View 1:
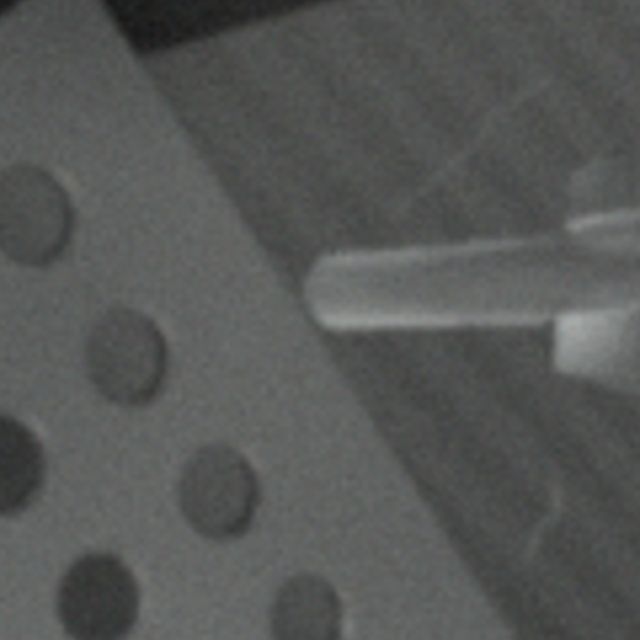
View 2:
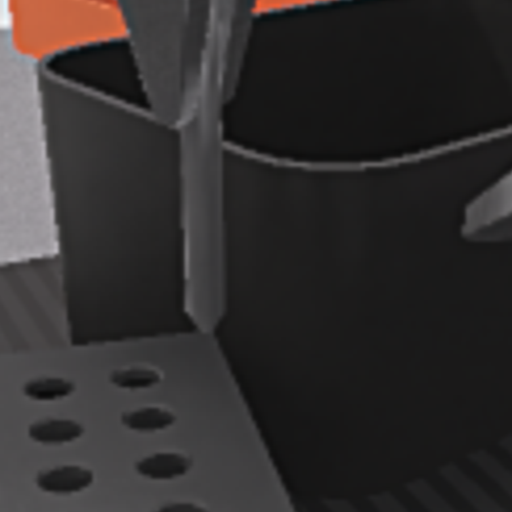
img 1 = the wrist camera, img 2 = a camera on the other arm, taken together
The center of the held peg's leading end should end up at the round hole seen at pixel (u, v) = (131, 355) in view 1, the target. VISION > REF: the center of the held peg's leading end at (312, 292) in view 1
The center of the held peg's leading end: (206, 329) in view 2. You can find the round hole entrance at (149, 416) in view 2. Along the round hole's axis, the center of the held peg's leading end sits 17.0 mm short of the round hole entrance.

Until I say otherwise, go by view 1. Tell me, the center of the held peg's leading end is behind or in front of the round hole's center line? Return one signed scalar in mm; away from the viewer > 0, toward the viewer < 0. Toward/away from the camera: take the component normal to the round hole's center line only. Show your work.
View 1: leading end at (312, 292), round hole at (131, 355)
View 2: leading end at (206, 329), round hole at (149, 416)
Let g be the gap along the axis, d the offset away from view 1's camera, and s the offset downward in view 1
s ≈ -4.5 mm
In view 1 it looks 17.0 mm out along the axis: 0.46 g + 0.89 d + 0.02 s = 17.0
In view 2 it looks 14.5 mm out along the axis: 0.87 g - 0.22 d - 0.44 s = 14.5
Solving: g = 17.0 mm, d = 10.4 mm
=> 10.4
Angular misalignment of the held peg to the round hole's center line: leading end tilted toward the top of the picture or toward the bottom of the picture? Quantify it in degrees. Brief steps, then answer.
Leading end at (312, 292)
30 mm back along its center line: (519, 281)
If it were straight, that would be at (508, 273)
The difference has a component of 8.2 px toward the bottom of the picture
At about 12.34 px/mm, that's 8.2 / 12.34 = 0.7 mm
Its rear end leans asin(0.7 / 30) = 1° that way, so its leading end points toward the top of the picture
=> 1° up
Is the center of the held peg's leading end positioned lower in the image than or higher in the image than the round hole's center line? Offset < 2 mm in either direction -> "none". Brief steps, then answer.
Leading end at (312, 292), round hole at (131, 355)
Gap along the axis ≈ 17.0 mm
Pushed straight in, it lands at (221, 301)
Its miss has a component of 46.7 px toward the top of the picture
Scale that way ≈ 10.29 px/mm
Offset = 46.7 / 10.29 = 4.5 mm
=> Higher
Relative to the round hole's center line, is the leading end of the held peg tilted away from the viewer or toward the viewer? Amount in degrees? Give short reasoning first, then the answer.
If it were straight, the held peg would be seen about 32° from end-on
It's seen about 34° from end-on
Its rear end leans 34 - 32 = 2° away from the viewer, so its leading end points toward the viewer
=> 2° toward
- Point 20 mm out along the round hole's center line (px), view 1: (235, 349)
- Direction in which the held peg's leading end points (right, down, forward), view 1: [-0.56, 0.00, 0.83]
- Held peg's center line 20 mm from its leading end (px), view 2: (203, 223)
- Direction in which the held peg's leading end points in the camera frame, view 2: [-0.02, 0.82, 0.58]
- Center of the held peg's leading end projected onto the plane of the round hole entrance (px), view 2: (211, 413)
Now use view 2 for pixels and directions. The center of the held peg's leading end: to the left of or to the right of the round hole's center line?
Right
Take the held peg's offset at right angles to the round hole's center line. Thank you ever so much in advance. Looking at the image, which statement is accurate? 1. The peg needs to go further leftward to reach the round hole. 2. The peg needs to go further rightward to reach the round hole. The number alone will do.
1
